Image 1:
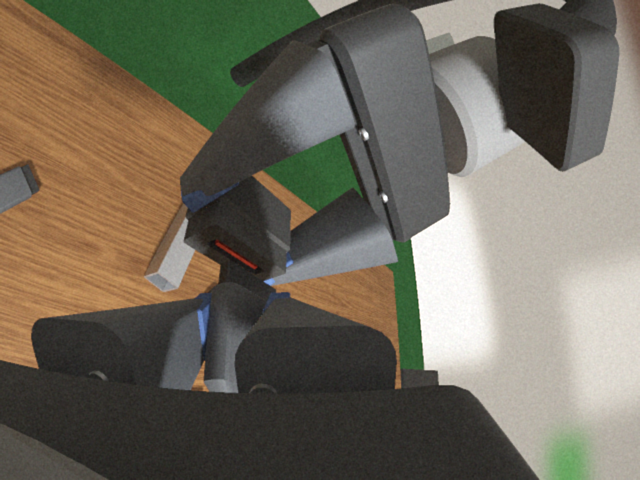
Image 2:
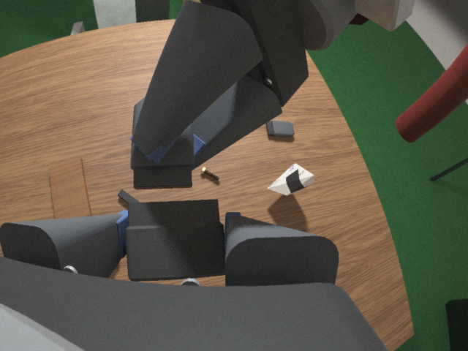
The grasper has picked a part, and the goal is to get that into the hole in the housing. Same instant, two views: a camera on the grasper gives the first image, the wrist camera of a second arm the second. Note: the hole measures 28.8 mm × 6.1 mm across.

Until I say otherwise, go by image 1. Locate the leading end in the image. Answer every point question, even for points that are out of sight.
[249, 277]

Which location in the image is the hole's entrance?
[236, 258]

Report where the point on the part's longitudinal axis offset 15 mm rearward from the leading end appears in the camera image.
[247, 312]

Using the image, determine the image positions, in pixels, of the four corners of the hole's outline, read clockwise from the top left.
[205, 243], [216, 238], [265, 271], [254, 275]

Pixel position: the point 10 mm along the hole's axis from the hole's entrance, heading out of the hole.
[234, 280]

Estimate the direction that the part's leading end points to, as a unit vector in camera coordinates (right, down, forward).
[-0.04, -0.82, 0.56]

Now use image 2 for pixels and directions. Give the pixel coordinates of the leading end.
[162, 187]

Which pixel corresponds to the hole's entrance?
[173, 204]

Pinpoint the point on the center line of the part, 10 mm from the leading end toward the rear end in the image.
[162, 167]

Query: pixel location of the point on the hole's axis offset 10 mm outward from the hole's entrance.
[172, 184]

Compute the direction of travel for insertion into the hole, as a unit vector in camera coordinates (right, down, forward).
[0.09, 0.97, -0.24]

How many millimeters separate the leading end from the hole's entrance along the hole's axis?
8 mm

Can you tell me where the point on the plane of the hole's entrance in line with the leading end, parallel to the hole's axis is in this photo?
[163, 203]

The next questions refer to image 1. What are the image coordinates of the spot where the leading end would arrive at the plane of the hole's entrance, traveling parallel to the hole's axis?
[251, 260]

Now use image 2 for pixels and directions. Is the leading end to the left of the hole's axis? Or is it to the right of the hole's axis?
left

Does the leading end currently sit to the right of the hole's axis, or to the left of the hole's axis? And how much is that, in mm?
left, 5 mm

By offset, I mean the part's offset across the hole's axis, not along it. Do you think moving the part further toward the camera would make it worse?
Yes

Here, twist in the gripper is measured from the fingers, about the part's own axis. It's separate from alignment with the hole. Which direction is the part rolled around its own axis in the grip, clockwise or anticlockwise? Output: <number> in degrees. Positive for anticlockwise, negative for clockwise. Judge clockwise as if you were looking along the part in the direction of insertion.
31

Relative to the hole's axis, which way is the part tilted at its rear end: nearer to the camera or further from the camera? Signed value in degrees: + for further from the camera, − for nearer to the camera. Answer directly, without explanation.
-1

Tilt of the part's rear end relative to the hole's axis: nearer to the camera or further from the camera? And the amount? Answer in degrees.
nearer, 1 degree
